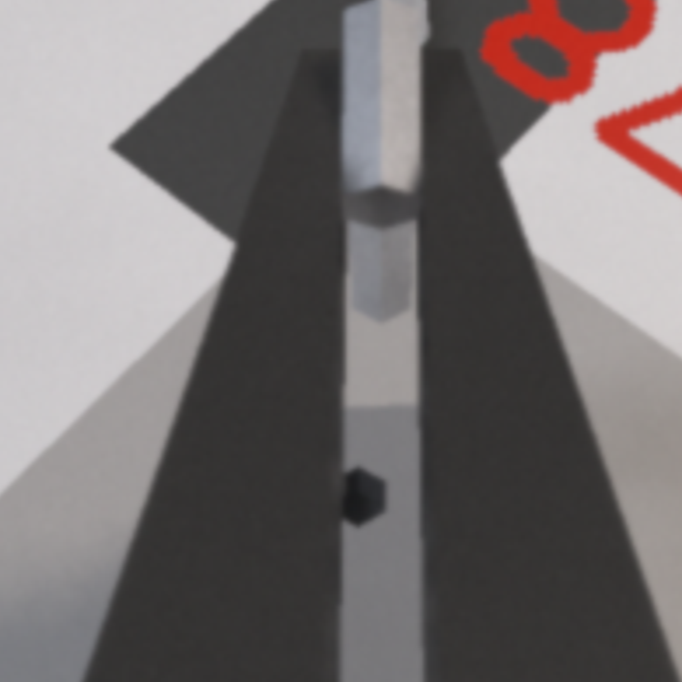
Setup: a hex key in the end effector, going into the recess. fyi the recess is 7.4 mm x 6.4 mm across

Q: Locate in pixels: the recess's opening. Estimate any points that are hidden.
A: (357, 496)
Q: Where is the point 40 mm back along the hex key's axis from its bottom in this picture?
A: (381, 67)
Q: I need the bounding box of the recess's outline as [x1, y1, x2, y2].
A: [329, 467, 386, 526]
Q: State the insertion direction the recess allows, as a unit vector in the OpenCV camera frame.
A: [0.00, 0.54, 0.84]
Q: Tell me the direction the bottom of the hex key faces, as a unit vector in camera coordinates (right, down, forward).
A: [0.00, 0.54, 0.84]
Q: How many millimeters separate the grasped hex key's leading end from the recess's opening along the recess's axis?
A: 26.6 mm
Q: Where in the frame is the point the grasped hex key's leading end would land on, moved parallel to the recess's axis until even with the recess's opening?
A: (381, 403)
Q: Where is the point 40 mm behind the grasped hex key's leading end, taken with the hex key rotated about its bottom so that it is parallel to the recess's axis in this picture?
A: (381, 67)
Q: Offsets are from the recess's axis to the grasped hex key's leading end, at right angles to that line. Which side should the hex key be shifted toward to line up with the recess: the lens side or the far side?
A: the lens side
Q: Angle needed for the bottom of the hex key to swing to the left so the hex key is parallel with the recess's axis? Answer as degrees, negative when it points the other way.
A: 0
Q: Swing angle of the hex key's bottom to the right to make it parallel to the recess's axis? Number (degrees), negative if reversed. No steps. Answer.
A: 0
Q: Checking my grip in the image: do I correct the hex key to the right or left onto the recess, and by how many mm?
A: Left, 2.9 mm
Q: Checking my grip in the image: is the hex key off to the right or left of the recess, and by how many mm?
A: Right, 2.9 mm
